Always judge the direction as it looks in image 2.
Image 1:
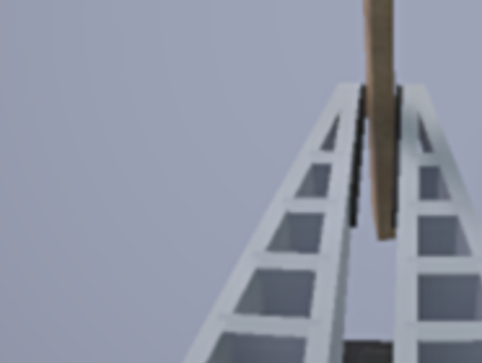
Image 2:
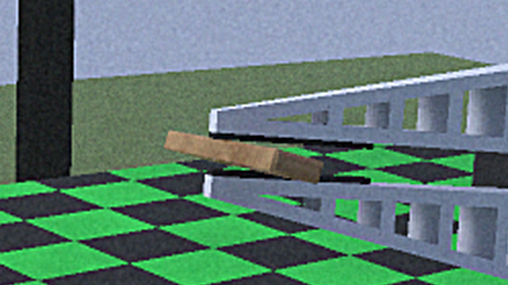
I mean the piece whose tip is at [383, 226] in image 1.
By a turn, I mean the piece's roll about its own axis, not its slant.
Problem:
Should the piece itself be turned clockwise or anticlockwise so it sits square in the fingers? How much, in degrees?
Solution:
anticlockwise, 12°
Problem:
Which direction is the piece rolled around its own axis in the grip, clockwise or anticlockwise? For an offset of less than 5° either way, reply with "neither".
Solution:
clockwise
